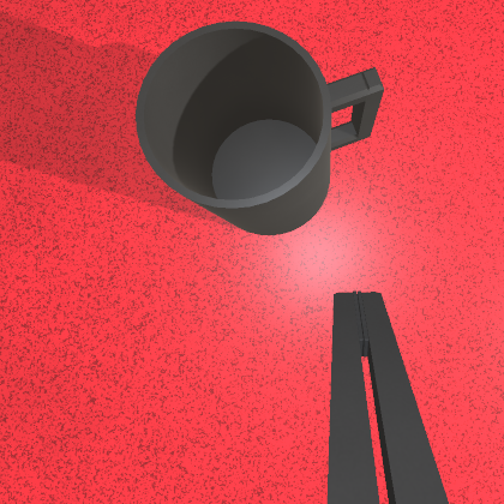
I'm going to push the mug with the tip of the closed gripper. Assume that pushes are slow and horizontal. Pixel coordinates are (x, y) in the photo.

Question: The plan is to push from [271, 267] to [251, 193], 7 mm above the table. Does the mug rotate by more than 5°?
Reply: Yes.
